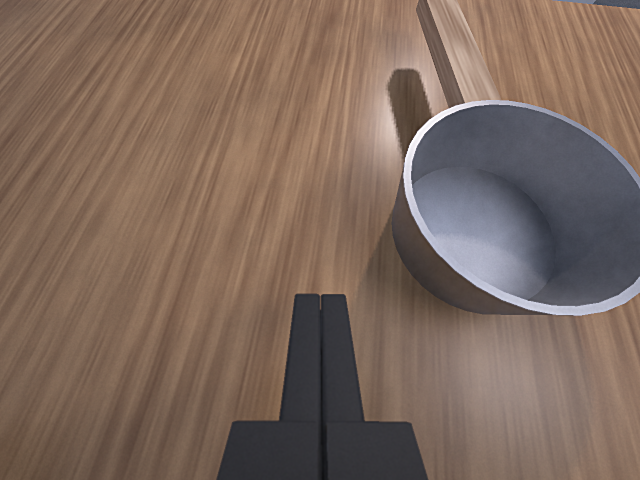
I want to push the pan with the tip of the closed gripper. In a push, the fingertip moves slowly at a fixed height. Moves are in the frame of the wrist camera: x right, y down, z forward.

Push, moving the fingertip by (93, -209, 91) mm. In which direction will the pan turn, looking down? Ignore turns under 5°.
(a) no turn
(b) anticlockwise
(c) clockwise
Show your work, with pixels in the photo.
The push goes from (320, 303) to (440, 5).
In the photo, it goes mostly up.
The center of mass is at (484, 201). Projected to the push's height, it's at (500, 186).
The push's line passes left of the center of mass.
Pushing up, left of the center of mass, turns it clockwise.
Answer: c

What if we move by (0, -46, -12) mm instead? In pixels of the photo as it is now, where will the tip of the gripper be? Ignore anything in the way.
(320, 194)

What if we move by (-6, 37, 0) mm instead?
(307, 388)

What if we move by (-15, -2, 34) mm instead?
(292, 285)
